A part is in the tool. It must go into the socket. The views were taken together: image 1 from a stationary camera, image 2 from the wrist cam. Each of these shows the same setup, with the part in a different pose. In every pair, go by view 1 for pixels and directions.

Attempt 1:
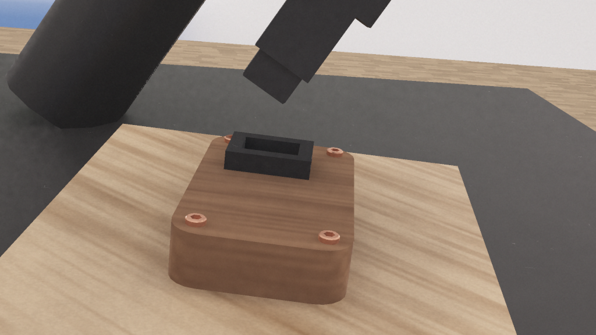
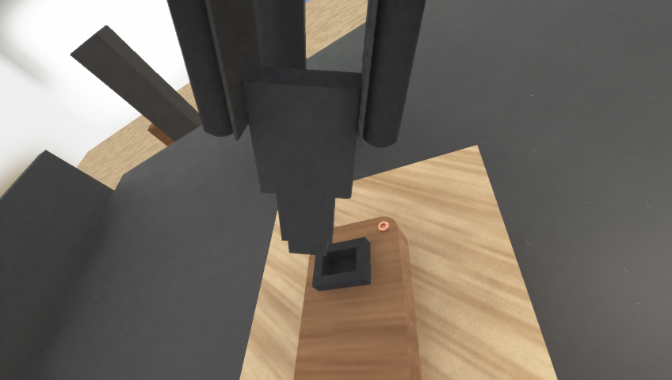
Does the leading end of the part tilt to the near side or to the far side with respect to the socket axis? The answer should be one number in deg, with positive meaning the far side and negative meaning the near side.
-9
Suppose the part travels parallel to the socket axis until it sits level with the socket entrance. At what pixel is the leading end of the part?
(257, 144)

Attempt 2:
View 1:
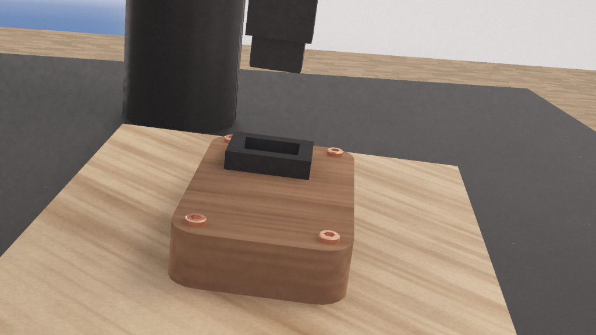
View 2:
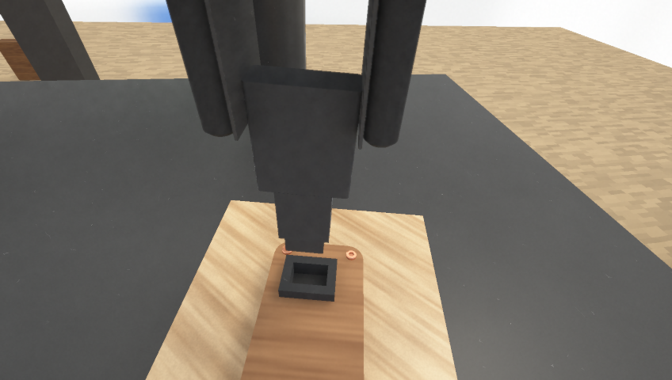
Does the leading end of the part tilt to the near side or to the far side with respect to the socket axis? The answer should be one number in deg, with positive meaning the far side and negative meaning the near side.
+1
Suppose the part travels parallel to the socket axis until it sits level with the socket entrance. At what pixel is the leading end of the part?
(267, 147)

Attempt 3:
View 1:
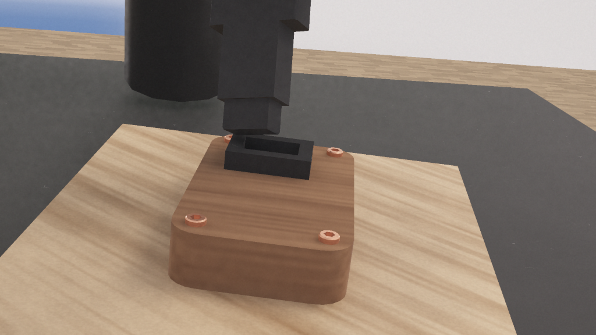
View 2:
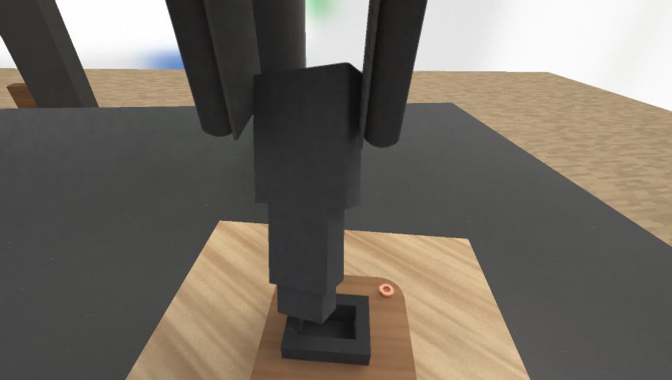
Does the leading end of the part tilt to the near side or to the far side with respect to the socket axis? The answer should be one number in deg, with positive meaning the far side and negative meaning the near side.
-29
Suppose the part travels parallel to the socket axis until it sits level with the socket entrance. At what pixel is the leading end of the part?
(249, 143)
